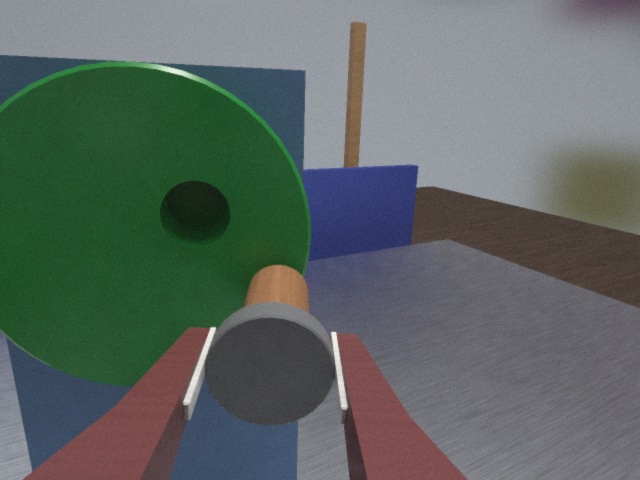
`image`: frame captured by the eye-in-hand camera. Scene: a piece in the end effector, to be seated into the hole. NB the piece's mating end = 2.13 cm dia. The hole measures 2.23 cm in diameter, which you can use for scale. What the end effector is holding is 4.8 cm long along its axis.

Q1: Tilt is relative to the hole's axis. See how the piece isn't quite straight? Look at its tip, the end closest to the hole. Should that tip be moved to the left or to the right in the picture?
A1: Left
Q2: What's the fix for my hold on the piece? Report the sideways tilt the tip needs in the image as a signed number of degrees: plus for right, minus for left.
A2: -11°
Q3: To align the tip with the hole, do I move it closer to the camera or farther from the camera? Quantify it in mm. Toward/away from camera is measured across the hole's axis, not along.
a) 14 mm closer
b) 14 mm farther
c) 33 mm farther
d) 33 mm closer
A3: d
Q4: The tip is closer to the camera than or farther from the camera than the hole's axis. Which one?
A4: Farther
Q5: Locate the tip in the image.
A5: [278, 292]
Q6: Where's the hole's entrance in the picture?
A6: [195, 214]
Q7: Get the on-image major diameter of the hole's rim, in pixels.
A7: 70
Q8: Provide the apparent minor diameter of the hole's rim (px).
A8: 65
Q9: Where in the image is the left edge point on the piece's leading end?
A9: [248, 296]
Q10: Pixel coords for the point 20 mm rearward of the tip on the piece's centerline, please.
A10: [275, 319]
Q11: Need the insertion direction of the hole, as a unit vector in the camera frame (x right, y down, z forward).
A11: [-0.23, -0.30, 0.93]
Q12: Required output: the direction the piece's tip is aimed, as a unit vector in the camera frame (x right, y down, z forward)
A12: [-0.04, -0.32, 0.95]
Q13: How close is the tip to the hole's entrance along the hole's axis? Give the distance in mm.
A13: Hard to tell when looking along the axis: probably 0 to 11 mm. A side view would help.
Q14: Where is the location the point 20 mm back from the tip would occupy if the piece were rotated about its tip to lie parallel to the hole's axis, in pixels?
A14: [287, 317]
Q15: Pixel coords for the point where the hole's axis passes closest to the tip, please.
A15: [195, 216]
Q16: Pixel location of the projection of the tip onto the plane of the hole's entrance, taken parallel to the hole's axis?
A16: [277, 290]
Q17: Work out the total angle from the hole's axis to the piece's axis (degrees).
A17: 11
